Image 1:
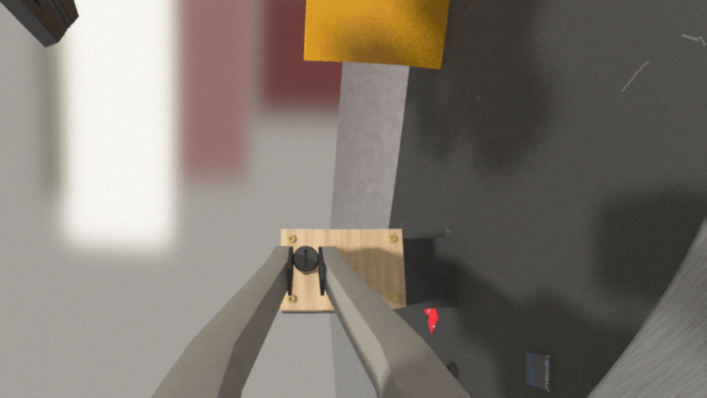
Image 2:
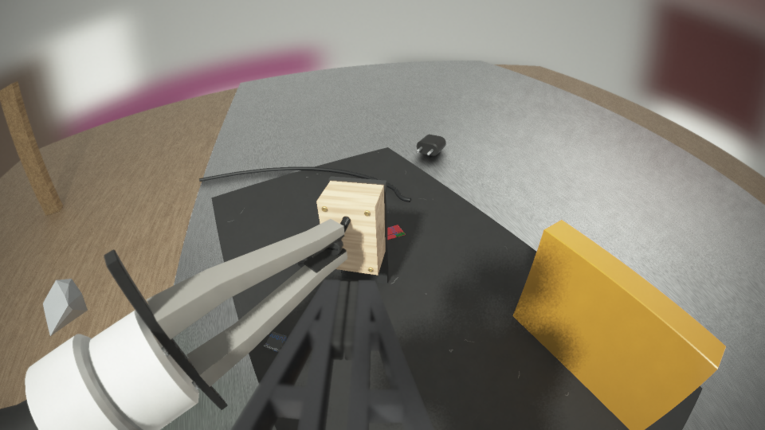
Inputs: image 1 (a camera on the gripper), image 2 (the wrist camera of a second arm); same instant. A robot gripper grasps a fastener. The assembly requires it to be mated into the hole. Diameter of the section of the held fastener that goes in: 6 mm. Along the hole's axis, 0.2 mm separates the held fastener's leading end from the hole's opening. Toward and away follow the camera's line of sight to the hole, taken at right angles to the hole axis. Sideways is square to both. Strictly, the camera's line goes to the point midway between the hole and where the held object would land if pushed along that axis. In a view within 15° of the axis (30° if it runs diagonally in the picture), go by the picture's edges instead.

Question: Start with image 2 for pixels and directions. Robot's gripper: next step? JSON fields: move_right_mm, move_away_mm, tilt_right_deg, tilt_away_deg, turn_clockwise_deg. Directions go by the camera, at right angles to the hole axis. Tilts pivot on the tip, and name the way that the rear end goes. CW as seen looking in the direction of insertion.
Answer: {"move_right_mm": 0.0, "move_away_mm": 0.0, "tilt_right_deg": 0, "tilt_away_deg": 0, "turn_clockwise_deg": 0}
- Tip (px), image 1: [306, 268]
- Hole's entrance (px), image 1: [306, 268]
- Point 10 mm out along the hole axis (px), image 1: [306, 266]
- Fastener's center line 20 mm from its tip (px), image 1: [306, 262]
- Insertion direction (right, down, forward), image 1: [-0.12, 0.32, 0.94]
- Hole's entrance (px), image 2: [346, 219]
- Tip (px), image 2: [346, 219]
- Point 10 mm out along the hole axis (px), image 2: [342, 228]
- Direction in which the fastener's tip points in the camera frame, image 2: [0.21, -0.56, 0.80]
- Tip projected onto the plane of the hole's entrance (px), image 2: [346, 219]
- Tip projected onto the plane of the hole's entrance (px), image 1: [306, 268]
